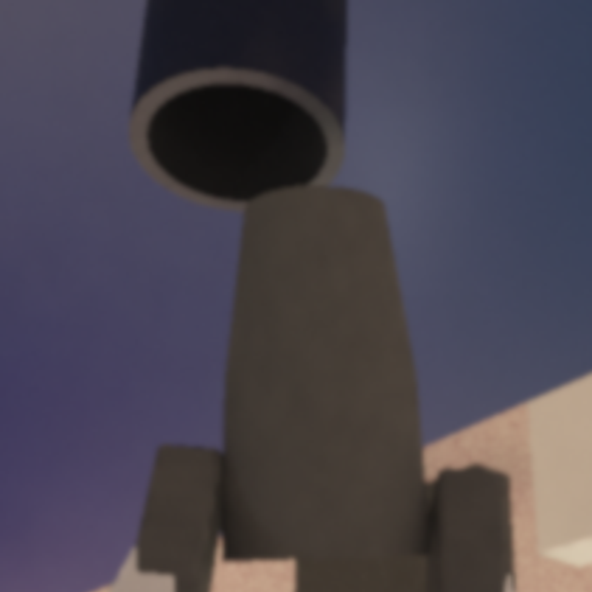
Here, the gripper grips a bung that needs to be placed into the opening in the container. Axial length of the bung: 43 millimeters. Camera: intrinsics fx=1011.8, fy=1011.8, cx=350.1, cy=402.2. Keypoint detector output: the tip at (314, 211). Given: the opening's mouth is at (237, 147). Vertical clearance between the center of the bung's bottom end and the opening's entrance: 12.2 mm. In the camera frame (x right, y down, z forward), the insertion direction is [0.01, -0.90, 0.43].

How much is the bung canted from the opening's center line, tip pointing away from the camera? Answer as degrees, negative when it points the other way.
-16.6

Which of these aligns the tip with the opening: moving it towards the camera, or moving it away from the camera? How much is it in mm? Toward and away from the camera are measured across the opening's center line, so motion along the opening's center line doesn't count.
Away, 4 mm

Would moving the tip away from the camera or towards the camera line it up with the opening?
Away

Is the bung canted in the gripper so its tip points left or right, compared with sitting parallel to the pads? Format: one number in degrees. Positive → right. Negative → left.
-6.9

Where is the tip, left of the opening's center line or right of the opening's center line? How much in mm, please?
Right, 10 mm

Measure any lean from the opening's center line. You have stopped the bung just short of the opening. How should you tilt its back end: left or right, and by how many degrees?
Left, 4.6°

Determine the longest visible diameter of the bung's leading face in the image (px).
141 px

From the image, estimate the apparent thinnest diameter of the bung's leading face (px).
48 px

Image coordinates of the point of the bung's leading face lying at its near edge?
(321, 185)

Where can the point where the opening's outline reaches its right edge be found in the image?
(327, 154)

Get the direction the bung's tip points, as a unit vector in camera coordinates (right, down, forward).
[-0.04, -0.99, 0.15]

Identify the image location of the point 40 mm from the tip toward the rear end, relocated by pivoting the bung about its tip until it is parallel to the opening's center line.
(304, 518)

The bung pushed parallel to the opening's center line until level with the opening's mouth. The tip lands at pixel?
(317, 134)
